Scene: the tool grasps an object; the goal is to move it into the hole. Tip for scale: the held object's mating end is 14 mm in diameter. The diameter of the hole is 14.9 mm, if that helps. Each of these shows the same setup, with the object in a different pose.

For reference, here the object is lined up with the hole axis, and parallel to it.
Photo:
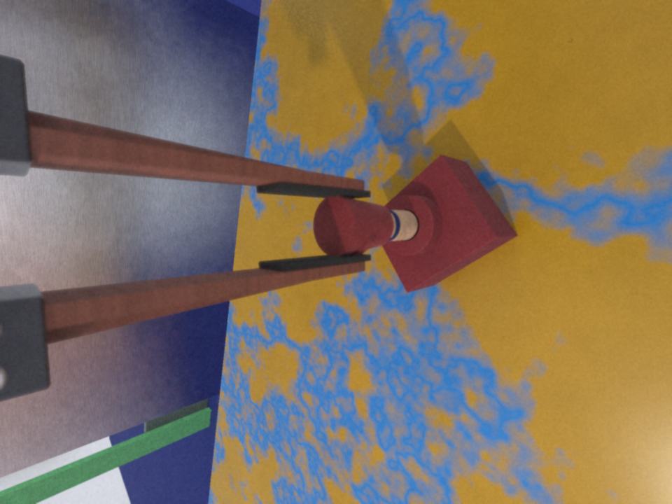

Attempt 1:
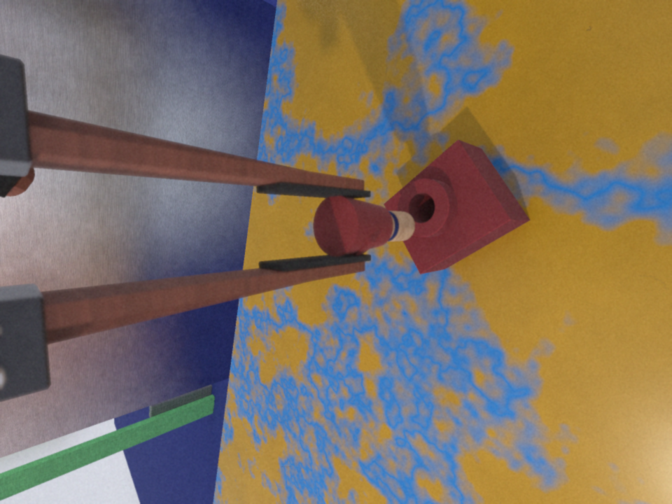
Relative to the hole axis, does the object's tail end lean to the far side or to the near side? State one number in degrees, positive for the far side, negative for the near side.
-3.3
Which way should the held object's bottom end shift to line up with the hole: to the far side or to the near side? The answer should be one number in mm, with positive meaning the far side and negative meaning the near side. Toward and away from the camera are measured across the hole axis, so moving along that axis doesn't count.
-3.0
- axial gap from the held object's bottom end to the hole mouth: 11.0 mm

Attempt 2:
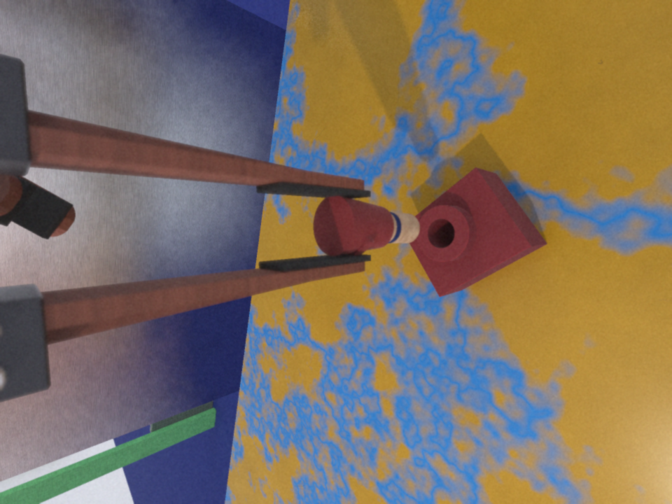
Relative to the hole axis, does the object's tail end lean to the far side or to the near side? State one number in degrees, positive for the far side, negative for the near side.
1.7
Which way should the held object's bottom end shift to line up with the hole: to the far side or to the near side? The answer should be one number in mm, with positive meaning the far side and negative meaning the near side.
-5.9
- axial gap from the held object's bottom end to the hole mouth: 20.7 mm

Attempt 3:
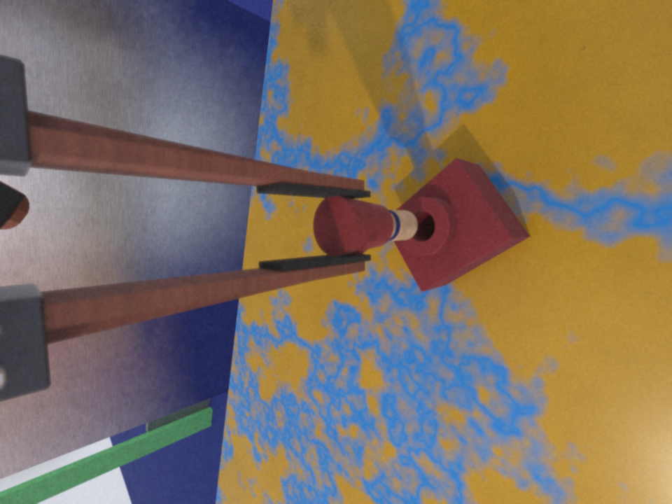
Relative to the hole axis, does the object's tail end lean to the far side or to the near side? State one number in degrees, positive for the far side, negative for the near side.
0.0
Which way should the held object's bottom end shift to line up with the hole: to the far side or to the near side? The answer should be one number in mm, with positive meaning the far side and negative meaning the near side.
-2.8
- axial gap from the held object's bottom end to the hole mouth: 9.7 mm

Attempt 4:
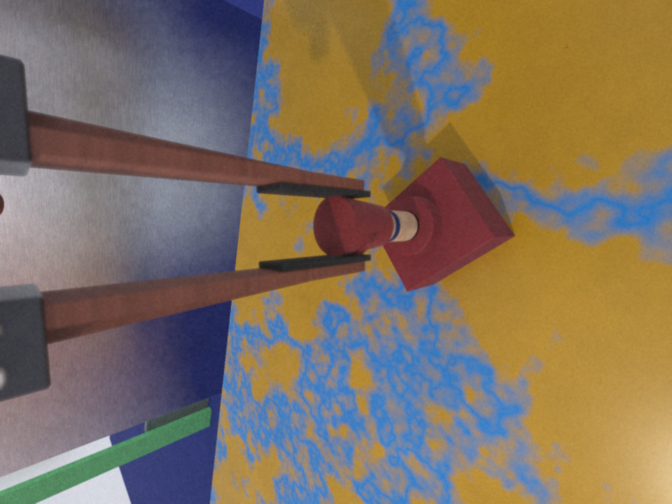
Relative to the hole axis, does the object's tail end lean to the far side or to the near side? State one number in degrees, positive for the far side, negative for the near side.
0.0
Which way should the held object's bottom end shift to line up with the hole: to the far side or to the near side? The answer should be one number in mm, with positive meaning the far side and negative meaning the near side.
2.2
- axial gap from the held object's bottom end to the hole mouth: 3.8 mm

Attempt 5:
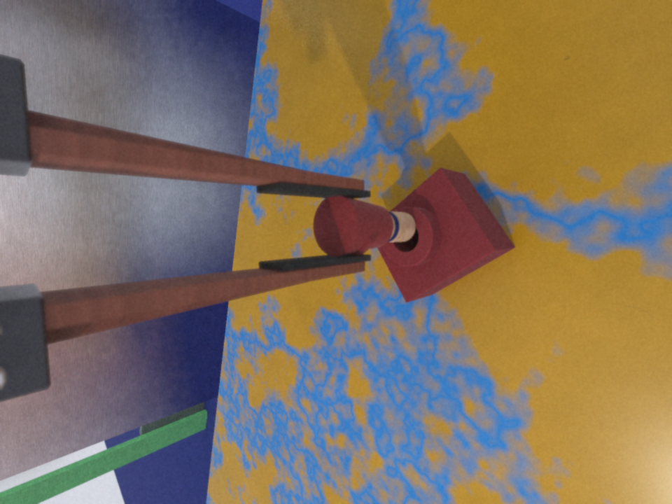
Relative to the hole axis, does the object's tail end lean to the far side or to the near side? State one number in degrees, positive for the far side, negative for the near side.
-1.5
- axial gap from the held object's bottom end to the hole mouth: 1.4 mm

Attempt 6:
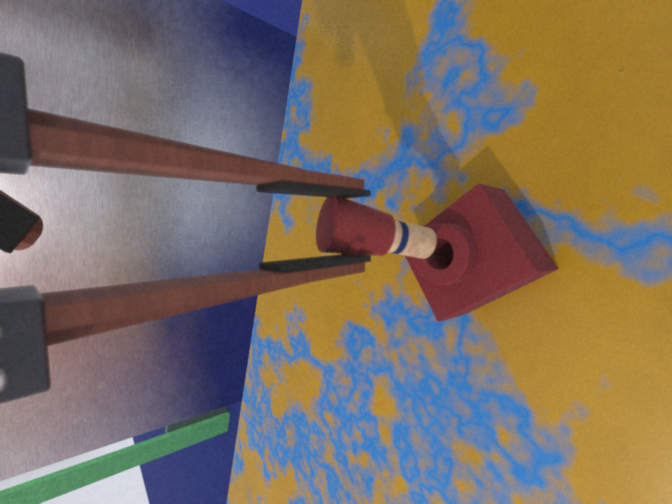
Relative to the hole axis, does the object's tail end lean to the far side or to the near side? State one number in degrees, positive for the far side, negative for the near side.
17.9
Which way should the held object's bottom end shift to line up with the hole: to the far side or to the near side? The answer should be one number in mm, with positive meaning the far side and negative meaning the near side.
0.4
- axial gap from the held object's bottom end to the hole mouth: 10.6 mm

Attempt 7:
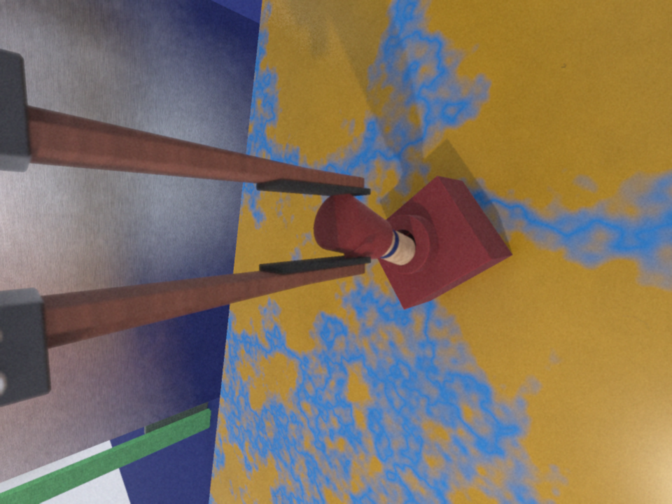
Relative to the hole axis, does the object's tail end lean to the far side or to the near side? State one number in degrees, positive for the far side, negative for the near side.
-2.7
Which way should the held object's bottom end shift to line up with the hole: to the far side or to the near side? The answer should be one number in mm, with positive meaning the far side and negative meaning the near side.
1.4
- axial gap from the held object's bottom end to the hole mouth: 2.1 mm
